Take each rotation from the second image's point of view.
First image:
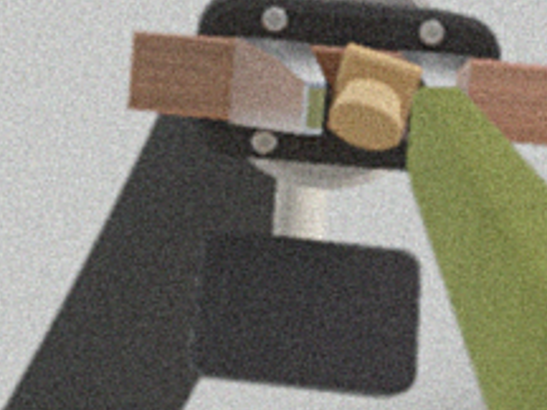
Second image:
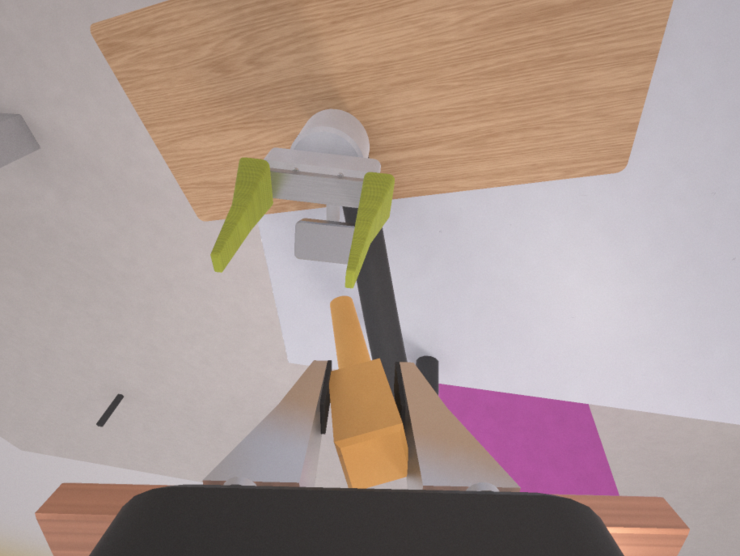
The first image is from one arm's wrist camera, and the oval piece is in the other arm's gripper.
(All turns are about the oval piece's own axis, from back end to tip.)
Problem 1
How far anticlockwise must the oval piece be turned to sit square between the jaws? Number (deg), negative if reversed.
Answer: -13
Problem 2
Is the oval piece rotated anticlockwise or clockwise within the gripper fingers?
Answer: anticlockwise
